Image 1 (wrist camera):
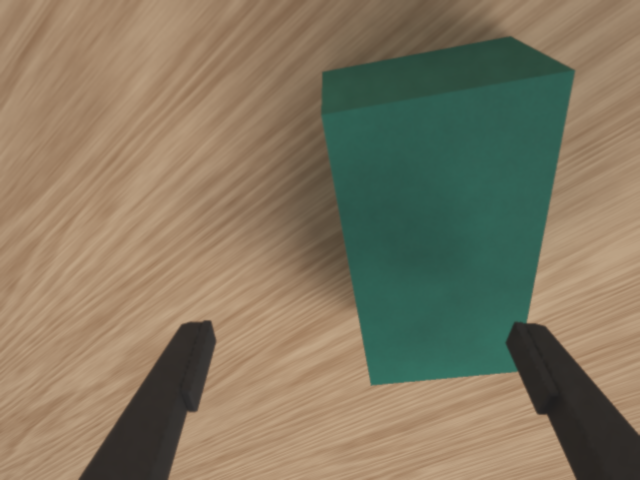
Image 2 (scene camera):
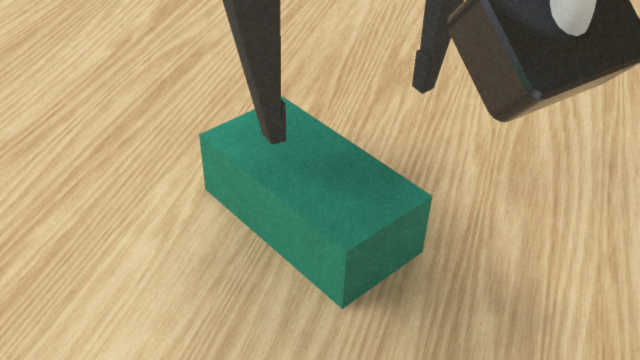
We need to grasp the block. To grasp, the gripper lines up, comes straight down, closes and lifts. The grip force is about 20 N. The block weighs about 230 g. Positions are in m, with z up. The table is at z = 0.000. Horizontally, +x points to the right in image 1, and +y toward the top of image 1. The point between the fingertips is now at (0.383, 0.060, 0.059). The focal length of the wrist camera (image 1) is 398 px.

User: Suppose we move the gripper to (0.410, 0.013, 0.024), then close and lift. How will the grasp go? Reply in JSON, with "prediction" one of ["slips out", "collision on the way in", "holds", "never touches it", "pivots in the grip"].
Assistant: {"prediction": "holds"}

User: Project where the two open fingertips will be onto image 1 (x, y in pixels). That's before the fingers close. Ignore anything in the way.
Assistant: (316, 340) and (512, 341)

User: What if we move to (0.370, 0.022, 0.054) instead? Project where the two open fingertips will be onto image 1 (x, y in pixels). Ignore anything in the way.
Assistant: (198, 392) and (435, 394)

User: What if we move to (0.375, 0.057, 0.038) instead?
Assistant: (206, 284) and (460, 285)

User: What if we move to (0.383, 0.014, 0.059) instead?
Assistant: (235, 416) and (471, 418)

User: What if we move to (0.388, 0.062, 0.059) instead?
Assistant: (231, 325) and (528, 327)
